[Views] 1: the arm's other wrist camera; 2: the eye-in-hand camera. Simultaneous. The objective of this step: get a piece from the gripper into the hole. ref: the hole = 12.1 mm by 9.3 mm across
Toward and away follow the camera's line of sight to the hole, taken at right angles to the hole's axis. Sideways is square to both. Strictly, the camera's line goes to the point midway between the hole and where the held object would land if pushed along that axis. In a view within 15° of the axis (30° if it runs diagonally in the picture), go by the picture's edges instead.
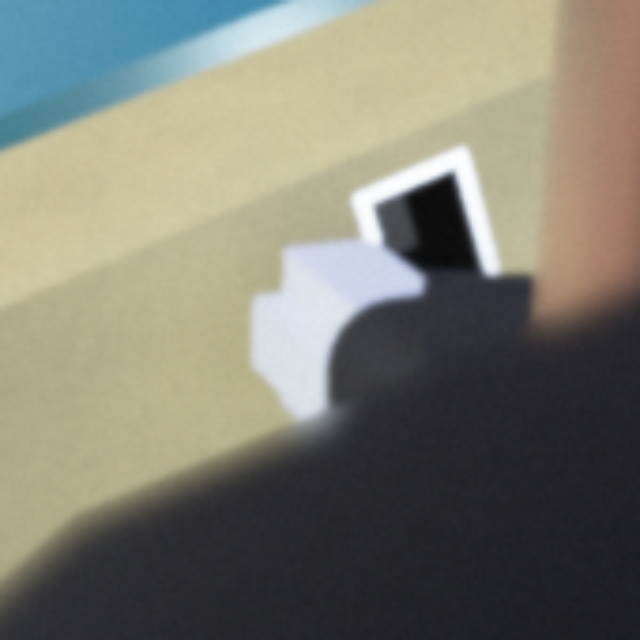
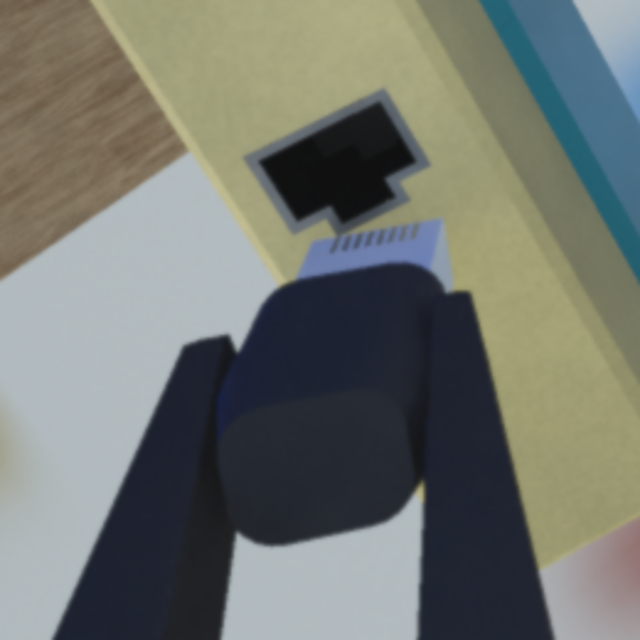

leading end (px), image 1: [324, 319]
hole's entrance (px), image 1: [434, 256]
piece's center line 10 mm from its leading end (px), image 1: [383, 372]
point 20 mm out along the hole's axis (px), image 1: [561, 357]
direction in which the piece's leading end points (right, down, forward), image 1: [-0.42, -0.34, 0.84]
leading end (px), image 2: [384, 260]
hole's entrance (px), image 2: [338, 161]
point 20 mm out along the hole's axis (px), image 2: [298, 262]
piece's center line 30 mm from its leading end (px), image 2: [326, 439]
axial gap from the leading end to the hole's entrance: 3 mm
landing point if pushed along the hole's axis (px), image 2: [388, 247]
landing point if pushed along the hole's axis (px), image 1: [311, 306]
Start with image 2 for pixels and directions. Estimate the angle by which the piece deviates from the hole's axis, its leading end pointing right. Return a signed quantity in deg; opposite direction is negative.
1
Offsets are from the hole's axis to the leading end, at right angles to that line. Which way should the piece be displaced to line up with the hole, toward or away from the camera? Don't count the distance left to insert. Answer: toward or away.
toward
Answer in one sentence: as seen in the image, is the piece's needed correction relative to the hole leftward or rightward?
Its needed correction is leftward.
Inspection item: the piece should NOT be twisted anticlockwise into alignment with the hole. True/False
False
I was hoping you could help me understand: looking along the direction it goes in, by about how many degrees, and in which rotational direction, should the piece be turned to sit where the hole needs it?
19° counterclockwise
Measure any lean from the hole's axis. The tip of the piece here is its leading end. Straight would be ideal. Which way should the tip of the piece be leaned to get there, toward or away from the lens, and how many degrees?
Toward the lens, 2°
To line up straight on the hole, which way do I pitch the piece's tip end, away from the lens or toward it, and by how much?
Toward the lens, 2°
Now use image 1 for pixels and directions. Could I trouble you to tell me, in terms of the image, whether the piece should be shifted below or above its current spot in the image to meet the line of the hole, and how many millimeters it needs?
Above, 3 mm
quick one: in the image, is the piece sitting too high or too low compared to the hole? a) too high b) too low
b
